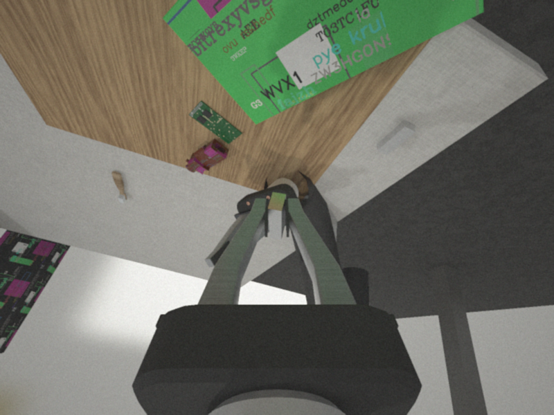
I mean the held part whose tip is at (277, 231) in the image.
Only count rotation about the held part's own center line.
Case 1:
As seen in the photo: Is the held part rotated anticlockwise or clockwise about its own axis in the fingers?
Clockwise
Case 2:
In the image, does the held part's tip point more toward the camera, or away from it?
Away
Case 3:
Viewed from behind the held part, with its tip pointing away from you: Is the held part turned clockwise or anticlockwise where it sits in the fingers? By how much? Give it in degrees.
Clockwise, 13.0°
